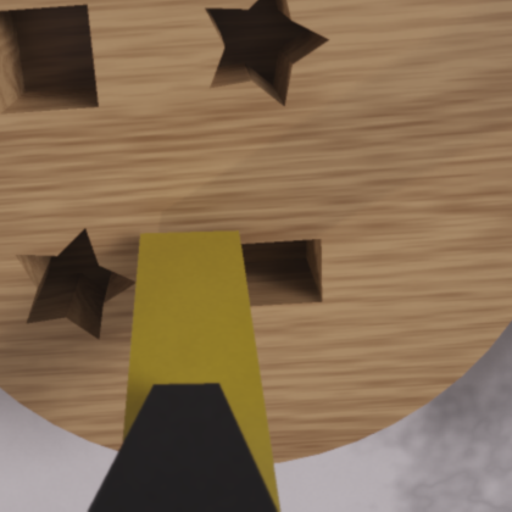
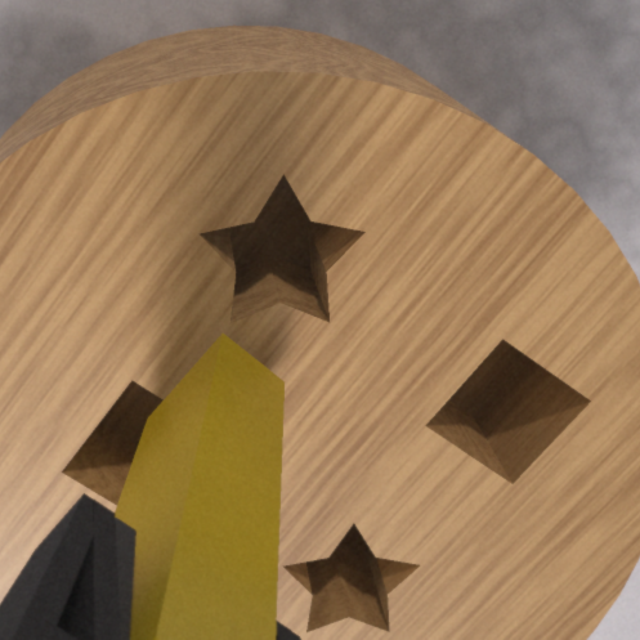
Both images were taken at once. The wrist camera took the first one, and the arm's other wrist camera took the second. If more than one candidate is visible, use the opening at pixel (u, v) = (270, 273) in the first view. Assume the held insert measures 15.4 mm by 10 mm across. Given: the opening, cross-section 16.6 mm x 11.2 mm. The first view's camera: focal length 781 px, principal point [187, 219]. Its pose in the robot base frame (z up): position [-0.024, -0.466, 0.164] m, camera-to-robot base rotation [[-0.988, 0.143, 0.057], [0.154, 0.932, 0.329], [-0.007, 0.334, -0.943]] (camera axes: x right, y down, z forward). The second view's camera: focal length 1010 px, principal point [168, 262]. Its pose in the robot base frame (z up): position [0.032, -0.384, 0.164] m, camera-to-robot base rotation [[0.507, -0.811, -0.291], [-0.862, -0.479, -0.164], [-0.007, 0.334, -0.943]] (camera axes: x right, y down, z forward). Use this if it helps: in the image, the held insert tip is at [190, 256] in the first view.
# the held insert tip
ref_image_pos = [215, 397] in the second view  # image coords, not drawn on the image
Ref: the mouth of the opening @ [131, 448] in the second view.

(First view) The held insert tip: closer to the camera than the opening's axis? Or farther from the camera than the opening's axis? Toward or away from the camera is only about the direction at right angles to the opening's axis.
Closer

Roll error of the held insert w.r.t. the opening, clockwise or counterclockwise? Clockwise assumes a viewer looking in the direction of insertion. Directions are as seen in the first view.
Clockwise

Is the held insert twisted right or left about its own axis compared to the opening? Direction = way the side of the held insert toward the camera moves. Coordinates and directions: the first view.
Right

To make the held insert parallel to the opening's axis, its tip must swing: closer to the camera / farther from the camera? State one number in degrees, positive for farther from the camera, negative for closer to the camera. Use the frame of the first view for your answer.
7.9

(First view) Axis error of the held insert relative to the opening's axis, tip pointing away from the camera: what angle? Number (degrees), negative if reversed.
-7.9

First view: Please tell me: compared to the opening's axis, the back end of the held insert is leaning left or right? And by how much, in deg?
Right, 0.1 deg
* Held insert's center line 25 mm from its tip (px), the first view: [193, 351]
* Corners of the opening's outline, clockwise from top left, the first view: [217, 245], [321, 238], [322, 301], [221, 308]
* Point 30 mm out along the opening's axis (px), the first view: [293, 368]
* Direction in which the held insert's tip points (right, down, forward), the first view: [-0.01, -0.46, 0.89]
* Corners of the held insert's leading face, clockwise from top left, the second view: [224, 341], [272, 379], [207, 451], [160, 414]
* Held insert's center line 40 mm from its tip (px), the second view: [180, 570]
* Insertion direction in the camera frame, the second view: [0.01, -0.33, 0.94]
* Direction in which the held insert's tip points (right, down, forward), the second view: [0.12, -0.26, 0.96]
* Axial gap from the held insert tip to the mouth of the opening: 0.8 mm
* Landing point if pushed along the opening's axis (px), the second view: [215, 394]
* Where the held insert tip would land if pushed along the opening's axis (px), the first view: [190, 254]
